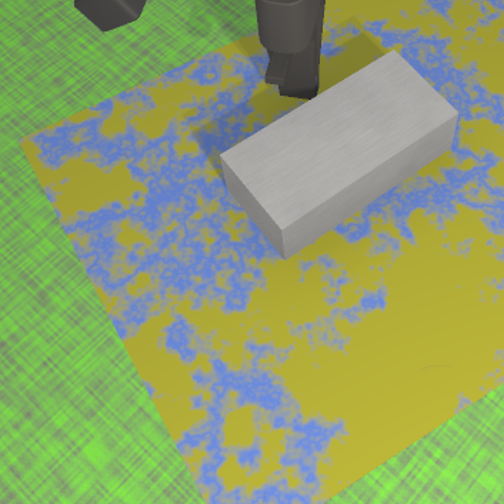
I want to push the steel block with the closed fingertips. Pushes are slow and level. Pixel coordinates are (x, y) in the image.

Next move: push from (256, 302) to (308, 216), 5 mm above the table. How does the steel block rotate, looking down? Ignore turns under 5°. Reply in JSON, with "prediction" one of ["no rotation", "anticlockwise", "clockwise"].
{"prediction": "no rotation"}
